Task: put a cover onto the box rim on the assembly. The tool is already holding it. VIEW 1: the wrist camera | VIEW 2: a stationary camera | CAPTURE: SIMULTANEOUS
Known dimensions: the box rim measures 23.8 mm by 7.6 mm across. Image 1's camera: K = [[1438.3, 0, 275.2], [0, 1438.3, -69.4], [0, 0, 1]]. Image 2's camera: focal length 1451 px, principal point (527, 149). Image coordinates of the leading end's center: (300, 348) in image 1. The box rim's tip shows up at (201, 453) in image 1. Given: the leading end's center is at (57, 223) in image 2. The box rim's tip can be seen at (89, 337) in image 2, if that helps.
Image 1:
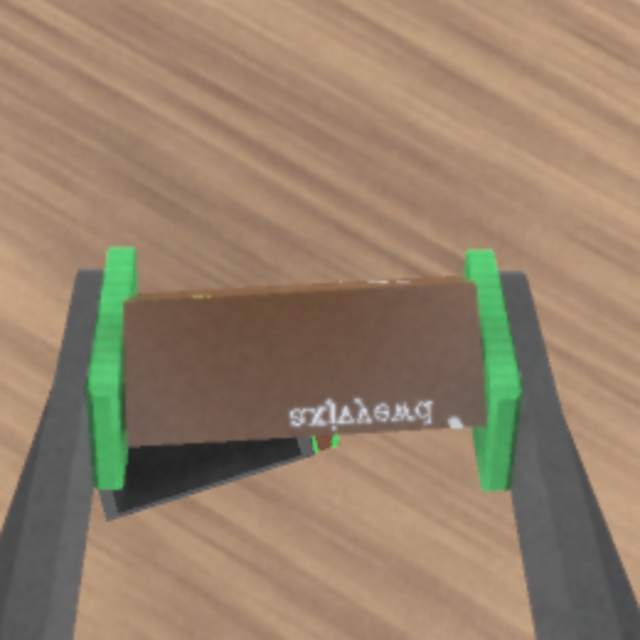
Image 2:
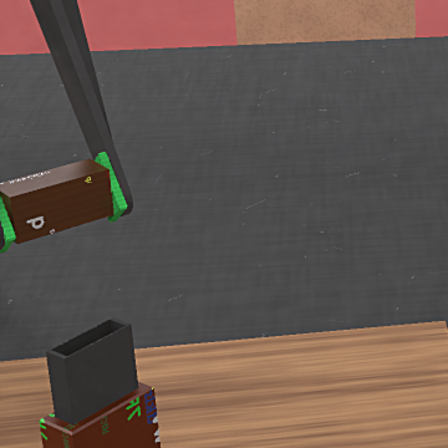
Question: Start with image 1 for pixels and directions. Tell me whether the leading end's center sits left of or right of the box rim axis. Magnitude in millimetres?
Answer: Right, 9.9 mm
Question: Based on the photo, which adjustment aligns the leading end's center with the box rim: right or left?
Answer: Left
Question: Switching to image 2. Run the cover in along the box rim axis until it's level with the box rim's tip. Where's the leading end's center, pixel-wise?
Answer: (77, 369)
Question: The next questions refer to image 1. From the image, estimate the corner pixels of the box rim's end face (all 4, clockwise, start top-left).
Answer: (88, 451), (295, 386), (315, 455), (106, 522)
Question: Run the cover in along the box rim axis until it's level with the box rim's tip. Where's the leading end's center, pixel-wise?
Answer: (291, 315)
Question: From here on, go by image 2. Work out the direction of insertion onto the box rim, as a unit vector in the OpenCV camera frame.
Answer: [0.00, 0.93, 0.36]
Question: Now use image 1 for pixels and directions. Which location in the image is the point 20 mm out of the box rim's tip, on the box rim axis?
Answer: (192, 486)
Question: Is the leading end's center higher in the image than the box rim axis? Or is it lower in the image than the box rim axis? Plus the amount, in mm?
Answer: Higher, 14.7 mm
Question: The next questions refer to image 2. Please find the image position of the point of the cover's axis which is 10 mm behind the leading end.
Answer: (52, 187)
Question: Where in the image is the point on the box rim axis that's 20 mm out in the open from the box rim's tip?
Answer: (80, 272)
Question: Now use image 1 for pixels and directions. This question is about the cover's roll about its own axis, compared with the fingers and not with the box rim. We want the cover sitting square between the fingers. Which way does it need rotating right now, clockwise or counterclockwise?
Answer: It needs rotating clockwise, by 3.4°.
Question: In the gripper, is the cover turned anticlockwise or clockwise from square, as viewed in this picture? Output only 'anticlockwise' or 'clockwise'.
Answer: anticlockwise
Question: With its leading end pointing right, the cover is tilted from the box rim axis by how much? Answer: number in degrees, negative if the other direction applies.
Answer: 0.0
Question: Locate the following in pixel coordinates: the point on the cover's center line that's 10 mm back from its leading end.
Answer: (302, 359)
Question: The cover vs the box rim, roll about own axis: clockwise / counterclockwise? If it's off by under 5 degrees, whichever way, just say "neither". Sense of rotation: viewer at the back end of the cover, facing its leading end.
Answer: Clockwise
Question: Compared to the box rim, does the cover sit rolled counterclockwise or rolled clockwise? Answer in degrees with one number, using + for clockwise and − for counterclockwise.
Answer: 13.8
